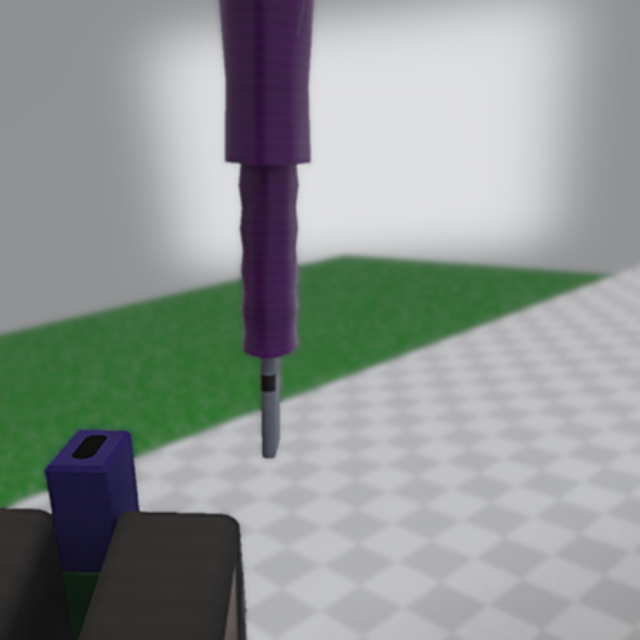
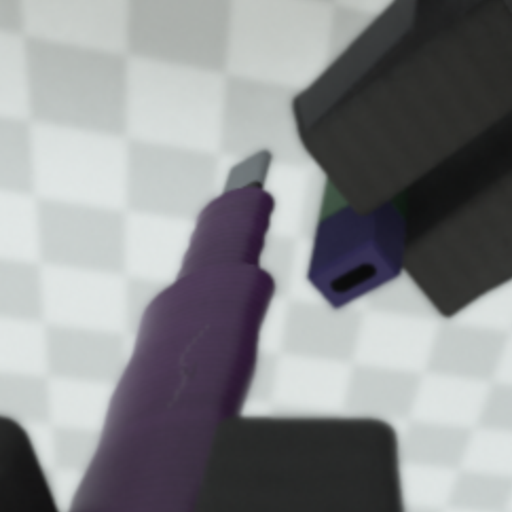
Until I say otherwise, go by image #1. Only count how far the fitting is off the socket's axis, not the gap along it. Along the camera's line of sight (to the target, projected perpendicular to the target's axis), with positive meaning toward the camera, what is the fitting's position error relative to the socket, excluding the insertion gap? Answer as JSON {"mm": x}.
{"mm": 3.2}
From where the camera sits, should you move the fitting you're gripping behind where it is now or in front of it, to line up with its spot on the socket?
Behind
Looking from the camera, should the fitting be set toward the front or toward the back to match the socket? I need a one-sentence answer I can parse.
It should be set toward the back.
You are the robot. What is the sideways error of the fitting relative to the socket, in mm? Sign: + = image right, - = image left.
+15.0 mm
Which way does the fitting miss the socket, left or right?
right
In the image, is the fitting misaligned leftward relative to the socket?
No
